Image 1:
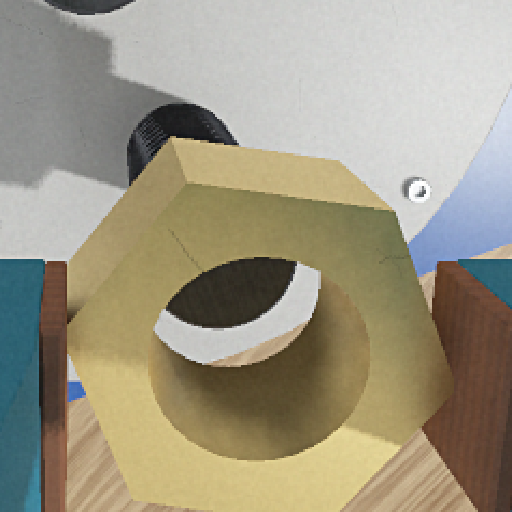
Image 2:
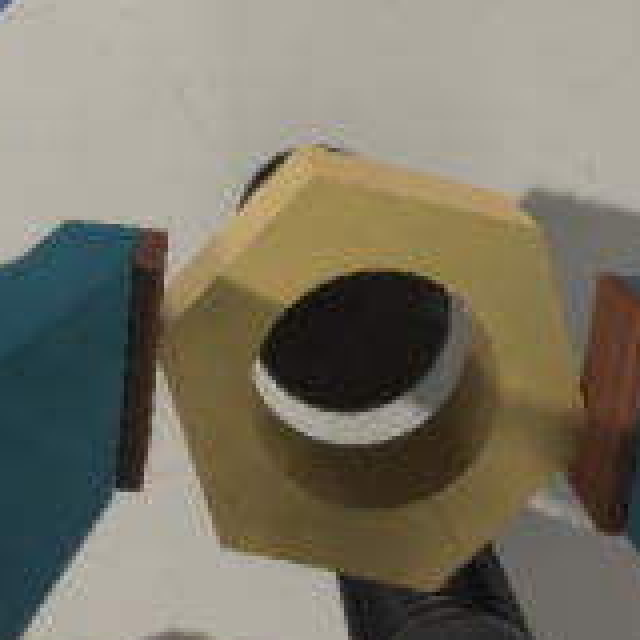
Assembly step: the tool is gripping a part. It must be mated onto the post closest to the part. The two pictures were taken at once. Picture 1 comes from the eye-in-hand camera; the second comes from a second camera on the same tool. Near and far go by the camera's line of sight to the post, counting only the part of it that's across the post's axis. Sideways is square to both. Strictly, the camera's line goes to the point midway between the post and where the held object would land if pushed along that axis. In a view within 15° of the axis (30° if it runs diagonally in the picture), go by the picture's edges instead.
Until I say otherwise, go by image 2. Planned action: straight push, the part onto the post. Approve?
Yes. It's lined up and straight, so push it straight on.
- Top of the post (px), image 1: (219, 258)
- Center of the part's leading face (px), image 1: (229, 284)
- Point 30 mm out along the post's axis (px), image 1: (260, 366)
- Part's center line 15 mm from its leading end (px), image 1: (249, 338)
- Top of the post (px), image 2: (349, 319)
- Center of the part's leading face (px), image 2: (357, 338)
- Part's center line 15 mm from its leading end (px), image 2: (371, 377)
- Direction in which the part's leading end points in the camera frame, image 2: [-0.05, -0.30, 0.95]
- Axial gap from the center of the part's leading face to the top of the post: 9 mm
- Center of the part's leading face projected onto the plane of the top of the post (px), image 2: (350, 319)
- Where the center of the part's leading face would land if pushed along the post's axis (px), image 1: (219, 258)
